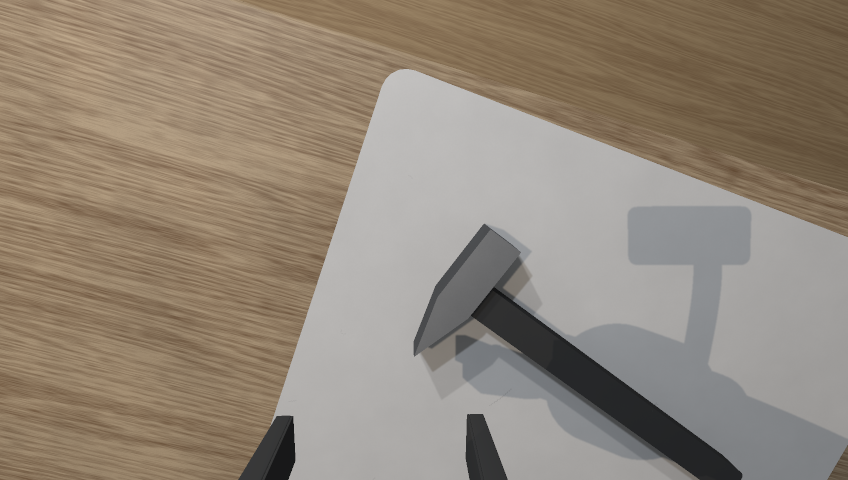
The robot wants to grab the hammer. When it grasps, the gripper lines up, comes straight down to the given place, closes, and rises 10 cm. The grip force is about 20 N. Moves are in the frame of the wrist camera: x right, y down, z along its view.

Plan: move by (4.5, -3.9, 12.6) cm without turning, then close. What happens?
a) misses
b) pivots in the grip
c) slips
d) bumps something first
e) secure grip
e

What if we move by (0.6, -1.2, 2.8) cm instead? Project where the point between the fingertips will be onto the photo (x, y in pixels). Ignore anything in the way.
(401, 377)

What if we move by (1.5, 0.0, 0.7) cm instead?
(424, 428)

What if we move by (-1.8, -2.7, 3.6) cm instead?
(347, 337)

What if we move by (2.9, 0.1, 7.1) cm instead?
(451, 378)

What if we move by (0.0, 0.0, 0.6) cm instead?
(382, 430)
